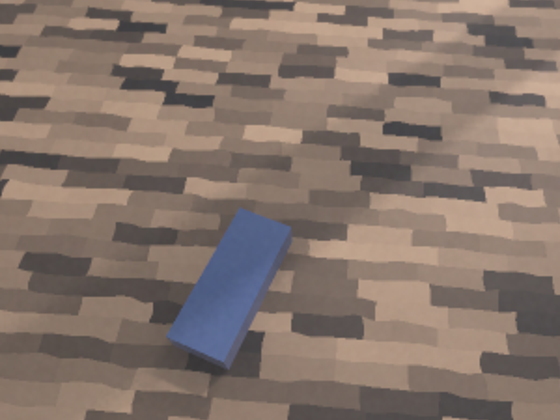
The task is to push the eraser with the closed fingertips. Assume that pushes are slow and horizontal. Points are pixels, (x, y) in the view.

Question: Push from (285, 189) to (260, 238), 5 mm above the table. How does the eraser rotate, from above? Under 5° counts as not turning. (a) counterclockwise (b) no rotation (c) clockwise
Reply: b
